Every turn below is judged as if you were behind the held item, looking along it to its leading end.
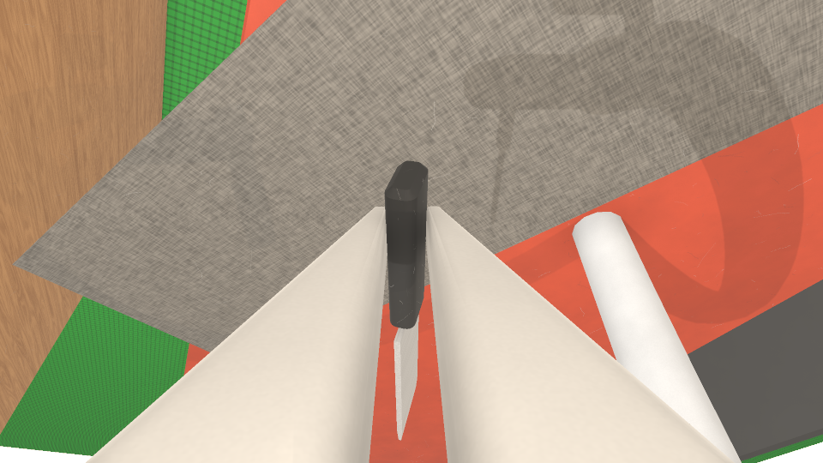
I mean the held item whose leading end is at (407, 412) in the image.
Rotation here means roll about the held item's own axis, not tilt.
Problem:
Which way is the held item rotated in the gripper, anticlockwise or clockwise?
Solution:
clockwise
